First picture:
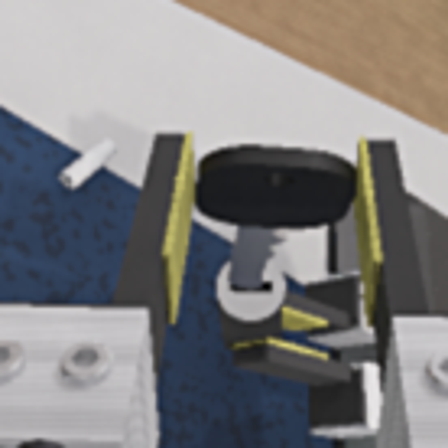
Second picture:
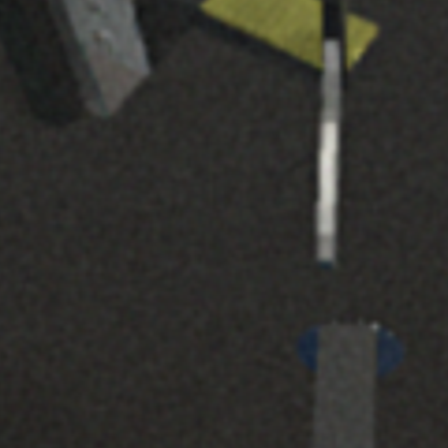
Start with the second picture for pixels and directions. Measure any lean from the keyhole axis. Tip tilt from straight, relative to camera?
6° away from the camera.

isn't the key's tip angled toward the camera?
no

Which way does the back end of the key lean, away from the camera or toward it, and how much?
Toward the camera, 6 degrees.

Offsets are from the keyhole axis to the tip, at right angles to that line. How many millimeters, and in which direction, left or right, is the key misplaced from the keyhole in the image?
4.1 mm, left

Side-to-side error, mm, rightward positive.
-4.1 mm
